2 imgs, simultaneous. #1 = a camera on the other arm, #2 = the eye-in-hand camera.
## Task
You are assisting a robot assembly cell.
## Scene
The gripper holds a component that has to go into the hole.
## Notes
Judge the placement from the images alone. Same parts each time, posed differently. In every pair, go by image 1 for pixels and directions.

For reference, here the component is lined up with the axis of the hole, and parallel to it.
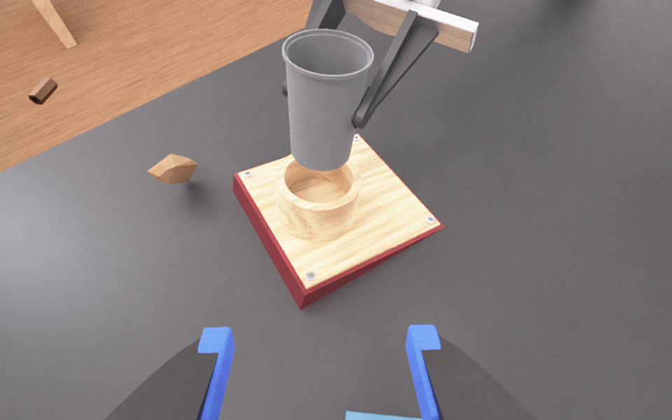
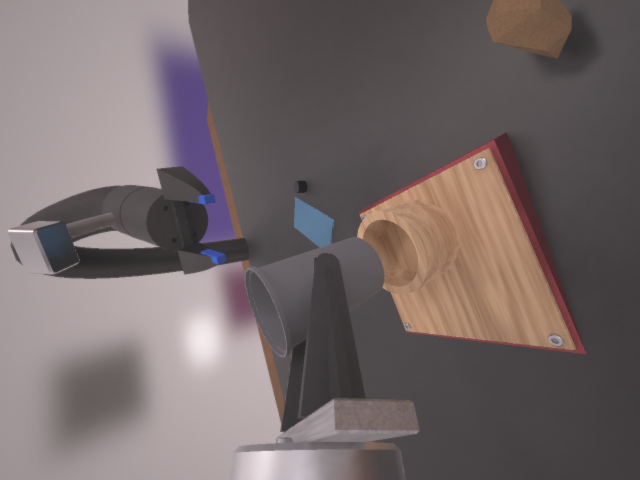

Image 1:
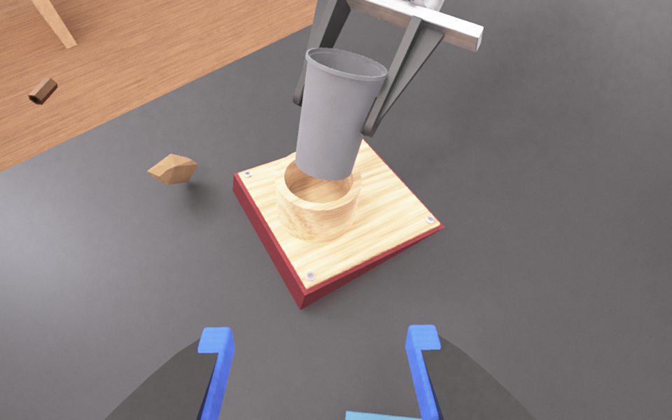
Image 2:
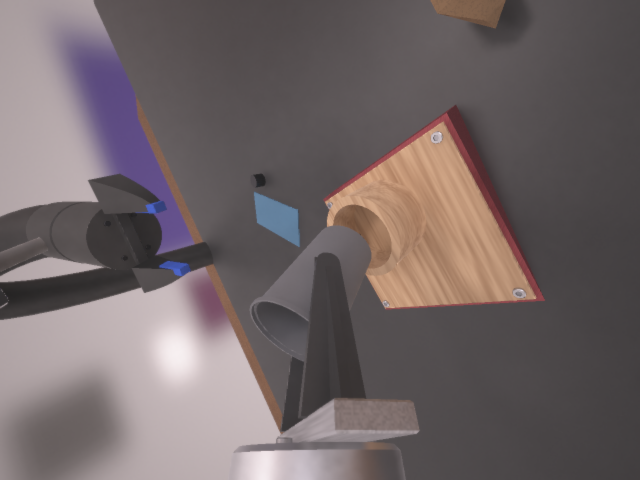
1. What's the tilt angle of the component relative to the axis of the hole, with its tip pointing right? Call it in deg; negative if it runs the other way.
-7
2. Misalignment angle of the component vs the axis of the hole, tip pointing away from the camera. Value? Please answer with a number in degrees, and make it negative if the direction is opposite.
-15
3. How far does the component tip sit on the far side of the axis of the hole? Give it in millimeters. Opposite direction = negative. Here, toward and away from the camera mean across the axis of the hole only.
-2.7
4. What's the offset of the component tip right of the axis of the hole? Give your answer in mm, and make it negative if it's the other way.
2.5

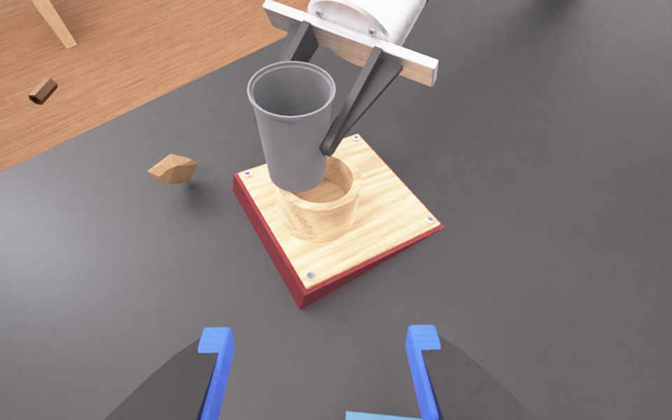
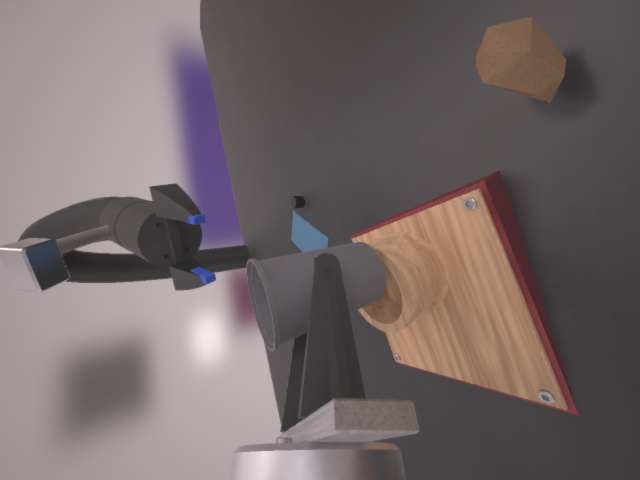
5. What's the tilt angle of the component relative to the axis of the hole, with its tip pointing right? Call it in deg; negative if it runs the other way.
3
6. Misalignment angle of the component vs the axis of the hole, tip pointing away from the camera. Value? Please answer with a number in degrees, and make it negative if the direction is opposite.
5
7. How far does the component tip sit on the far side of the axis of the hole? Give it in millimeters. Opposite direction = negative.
-0.8
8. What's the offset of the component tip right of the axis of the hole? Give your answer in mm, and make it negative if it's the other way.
-14.2

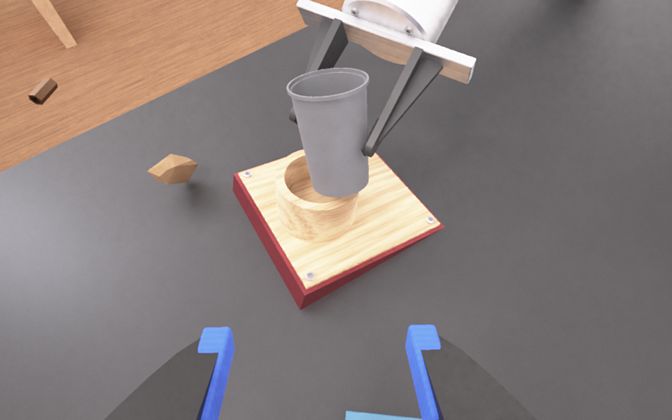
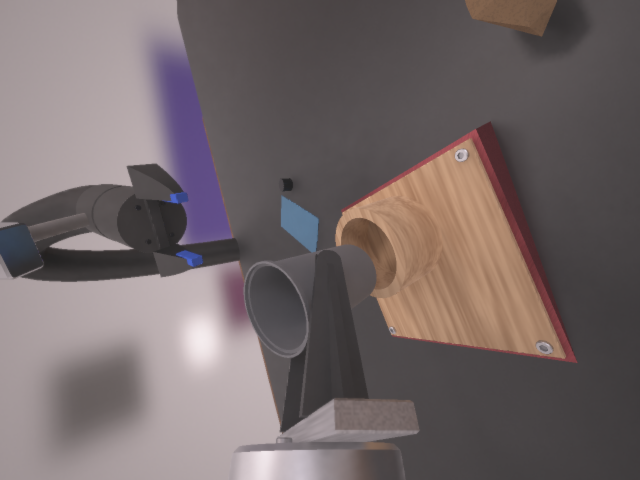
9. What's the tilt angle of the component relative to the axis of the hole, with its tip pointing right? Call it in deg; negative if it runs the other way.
12
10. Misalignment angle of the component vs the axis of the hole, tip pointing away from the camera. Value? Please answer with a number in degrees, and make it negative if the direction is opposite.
-13
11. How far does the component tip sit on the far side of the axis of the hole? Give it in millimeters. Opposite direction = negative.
-6.8
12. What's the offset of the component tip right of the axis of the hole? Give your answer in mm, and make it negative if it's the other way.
14.1

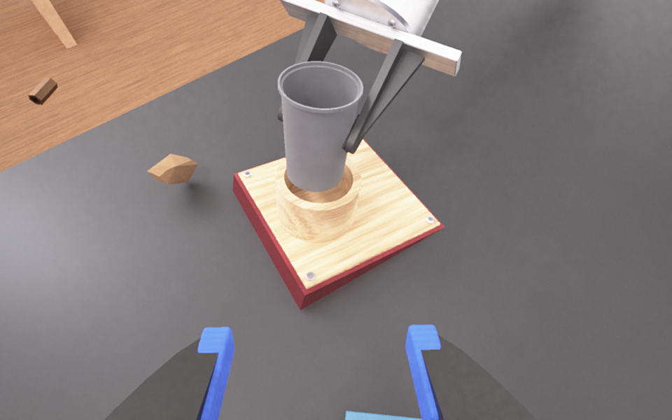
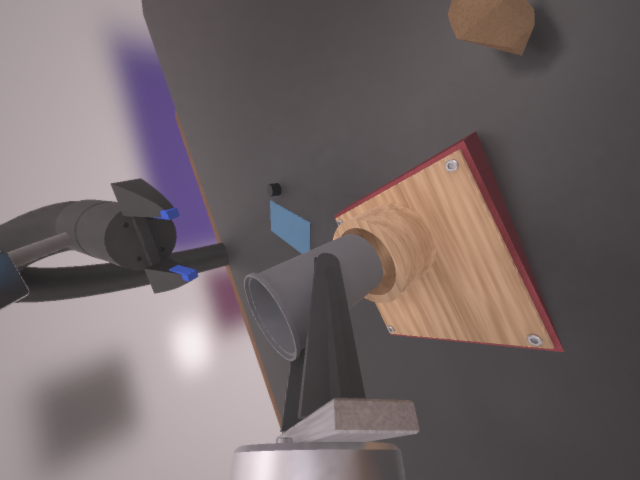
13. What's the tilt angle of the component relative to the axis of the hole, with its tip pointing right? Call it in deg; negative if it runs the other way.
0
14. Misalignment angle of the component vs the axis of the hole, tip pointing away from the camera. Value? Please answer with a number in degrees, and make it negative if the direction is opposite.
0
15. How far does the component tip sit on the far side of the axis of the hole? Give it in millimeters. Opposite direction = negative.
-0.2
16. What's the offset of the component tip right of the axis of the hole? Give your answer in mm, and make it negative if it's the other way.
-2.8
